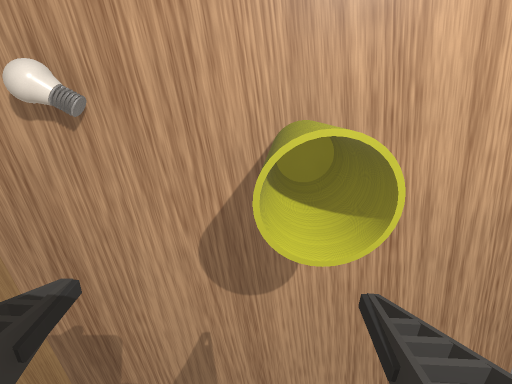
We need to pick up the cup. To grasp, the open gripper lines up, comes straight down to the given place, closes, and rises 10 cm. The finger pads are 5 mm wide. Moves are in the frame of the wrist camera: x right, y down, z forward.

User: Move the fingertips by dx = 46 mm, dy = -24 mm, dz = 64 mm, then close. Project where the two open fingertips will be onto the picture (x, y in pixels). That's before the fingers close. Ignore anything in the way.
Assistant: [242, 200] and [405, 208]

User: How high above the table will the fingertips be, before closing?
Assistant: 93 mm

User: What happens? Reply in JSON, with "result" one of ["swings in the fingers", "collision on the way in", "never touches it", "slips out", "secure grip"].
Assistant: {"result": "secure grip"}

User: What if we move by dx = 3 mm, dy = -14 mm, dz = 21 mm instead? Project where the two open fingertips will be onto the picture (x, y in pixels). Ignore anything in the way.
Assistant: [122, 230] and [347, 241]

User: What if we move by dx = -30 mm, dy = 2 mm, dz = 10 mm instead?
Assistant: [10, 281] and [259, 294]

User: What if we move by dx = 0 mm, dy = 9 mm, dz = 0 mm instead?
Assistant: [81, 313] and [359, 327]

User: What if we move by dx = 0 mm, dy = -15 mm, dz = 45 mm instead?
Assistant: [139, 221] and [324, 230]
